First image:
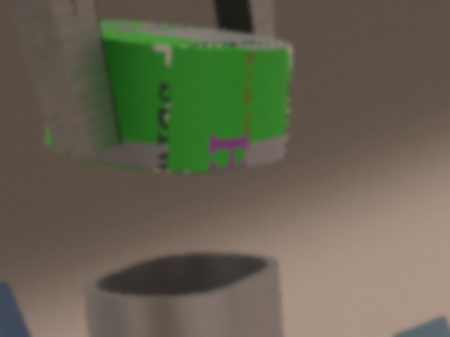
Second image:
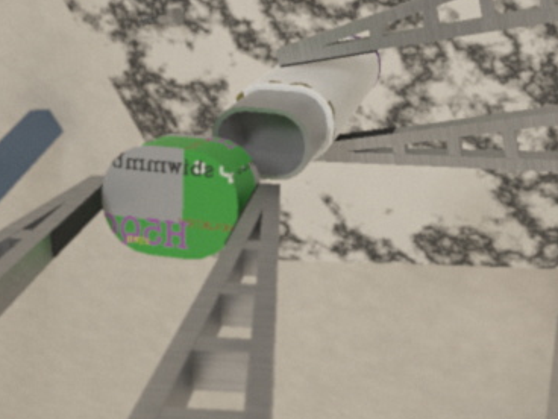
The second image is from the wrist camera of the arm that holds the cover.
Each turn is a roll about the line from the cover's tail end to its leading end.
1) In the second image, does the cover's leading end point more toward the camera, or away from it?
away
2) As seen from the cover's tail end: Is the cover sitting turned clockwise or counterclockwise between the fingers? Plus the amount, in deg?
clockwise, 0.9°
